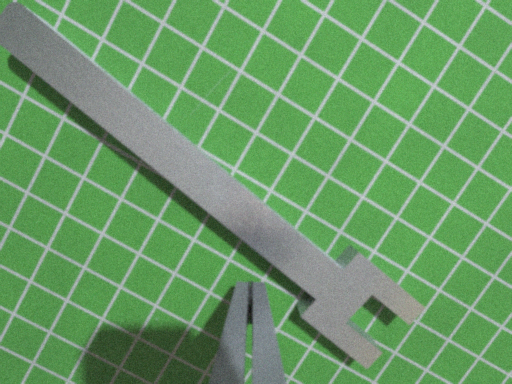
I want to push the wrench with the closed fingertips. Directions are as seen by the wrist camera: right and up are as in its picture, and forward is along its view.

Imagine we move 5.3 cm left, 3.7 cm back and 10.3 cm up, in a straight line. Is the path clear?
Yes.

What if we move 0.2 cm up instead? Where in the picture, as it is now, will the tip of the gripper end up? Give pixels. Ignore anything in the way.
[250, 289]

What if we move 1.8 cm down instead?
[250, 322]

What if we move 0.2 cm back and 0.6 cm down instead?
[250, 305]

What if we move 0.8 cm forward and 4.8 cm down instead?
[250, 363]

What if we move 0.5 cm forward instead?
[250, 289]
